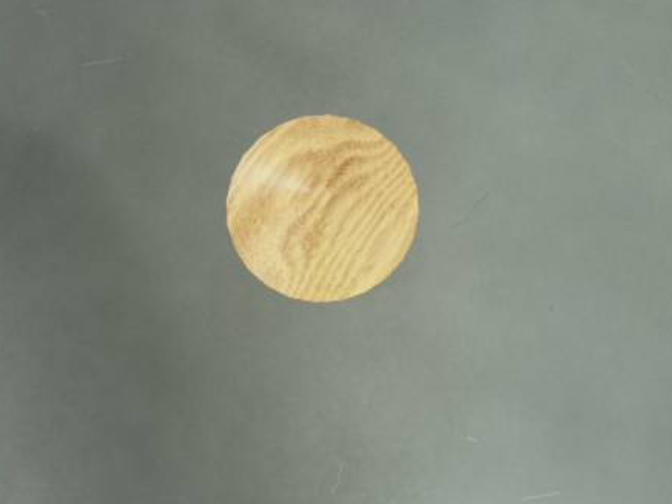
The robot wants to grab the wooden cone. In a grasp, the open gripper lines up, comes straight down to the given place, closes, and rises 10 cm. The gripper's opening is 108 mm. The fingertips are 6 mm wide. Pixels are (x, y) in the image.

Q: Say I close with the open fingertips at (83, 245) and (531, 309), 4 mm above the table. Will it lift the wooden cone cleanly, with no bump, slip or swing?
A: No.
